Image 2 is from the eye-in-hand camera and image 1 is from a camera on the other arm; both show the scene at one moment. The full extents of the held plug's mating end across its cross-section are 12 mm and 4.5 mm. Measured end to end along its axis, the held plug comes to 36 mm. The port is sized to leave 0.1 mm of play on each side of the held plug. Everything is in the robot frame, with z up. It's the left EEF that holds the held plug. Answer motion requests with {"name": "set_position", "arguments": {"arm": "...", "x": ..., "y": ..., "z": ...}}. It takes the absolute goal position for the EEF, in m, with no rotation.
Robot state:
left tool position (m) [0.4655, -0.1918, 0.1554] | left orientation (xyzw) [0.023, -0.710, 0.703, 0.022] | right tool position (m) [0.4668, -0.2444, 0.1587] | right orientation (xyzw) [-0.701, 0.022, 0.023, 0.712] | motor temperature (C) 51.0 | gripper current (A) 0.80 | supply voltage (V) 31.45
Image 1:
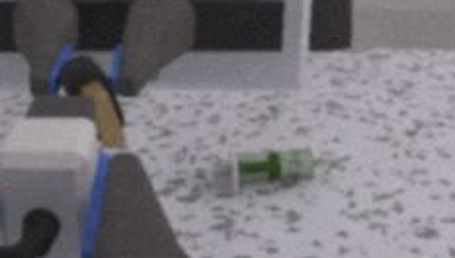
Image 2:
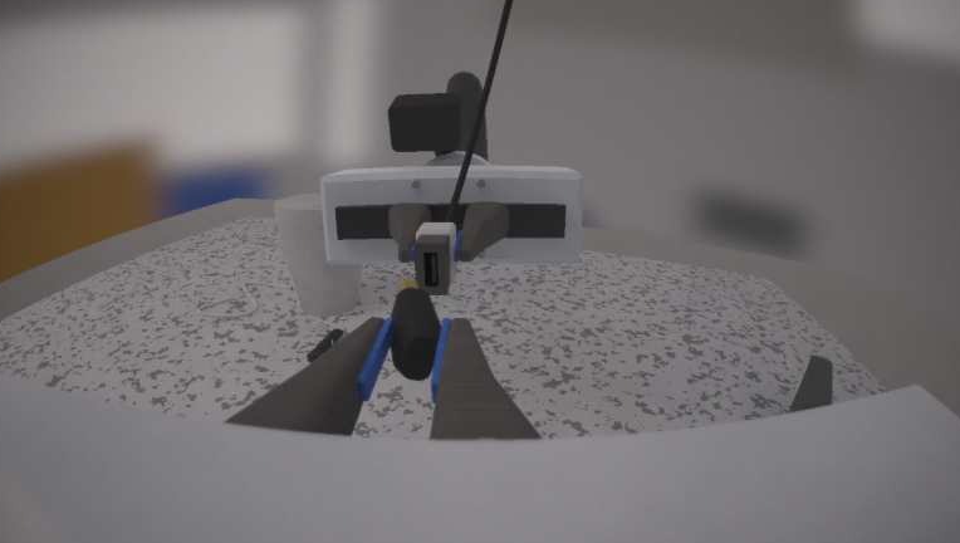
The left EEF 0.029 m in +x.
{"name": "set_position", "arguments": {"arm": "left", "x": 0.4945, "y": -0.1918, "z": 0.1554}}
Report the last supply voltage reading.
31.45 V
